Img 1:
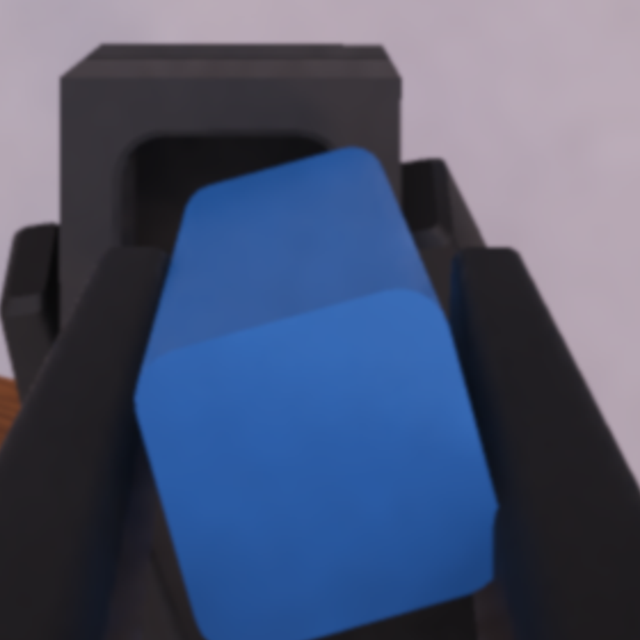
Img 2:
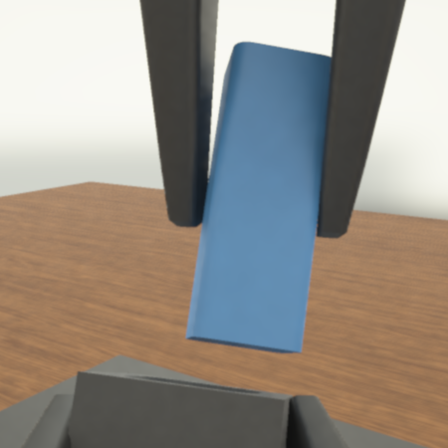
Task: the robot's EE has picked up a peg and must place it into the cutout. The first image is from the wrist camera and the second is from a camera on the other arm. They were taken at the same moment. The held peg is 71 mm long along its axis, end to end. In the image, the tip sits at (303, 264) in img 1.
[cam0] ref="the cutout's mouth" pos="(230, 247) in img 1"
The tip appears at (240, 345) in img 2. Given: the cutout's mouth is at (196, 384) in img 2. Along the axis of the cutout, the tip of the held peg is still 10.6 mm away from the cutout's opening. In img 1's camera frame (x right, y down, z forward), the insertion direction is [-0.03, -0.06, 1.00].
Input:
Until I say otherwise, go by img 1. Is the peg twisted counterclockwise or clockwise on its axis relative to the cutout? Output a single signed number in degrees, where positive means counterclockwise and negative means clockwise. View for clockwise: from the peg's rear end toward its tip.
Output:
15

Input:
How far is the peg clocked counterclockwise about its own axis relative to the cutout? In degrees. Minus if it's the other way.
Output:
15

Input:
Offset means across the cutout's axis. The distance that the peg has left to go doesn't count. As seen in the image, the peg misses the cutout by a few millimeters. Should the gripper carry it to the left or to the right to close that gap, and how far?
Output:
To the left, 9.4 mm

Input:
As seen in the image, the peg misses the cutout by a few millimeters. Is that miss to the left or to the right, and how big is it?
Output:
To the right, 9.4 mm

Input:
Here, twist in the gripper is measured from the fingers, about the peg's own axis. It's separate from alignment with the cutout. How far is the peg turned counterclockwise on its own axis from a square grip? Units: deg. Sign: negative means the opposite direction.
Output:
15

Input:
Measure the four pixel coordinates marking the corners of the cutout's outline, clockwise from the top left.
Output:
(119, 137), (342, 137), (340, 355), (120, 356)

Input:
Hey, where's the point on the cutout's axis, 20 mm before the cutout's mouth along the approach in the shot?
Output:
(224, 286)

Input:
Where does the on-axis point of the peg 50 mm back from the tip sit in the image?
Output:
(314, 391)

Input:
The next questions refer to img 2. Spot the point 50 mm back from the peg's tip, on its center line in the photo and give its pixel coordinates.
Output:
(266, 147)

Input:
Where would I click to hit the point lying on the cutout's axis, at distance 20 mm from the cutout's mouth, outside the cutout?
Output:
(206, 302)

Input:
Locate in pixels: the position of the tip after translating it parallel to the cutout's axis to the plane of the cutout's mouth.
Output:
(235, 389)

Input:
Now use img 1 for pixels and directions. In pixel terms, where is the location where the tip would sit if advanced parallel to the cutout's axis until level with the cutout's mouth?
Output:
(302, 245)

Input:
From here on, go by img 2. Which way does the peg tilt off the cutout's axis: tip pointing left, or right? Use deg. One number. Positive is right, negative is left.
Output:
-1

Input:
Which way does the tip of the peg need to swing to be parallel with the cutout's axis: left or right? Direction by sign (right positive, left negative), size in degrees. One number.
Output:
1
